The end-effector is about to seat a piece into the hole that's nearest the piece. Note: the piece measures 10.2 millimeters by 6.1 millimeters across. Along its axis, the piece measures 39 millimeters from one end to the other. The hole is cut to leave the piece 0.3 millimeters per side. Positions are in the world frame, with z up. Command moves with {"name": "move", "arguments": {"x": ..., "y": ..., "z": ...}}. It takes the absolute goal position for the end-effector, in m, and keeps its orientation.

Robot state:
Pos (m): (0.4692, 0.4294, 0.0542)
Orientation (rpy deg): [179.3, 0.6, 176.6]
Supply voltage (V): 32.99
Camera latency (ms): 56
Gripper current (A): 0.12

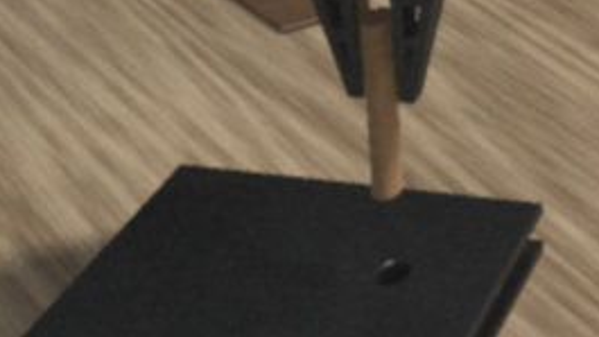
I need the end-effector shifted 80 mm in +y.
{"name": "move", "arguments": {"x": 0.4692, "y": 0.5094, "z": 0.0542}}
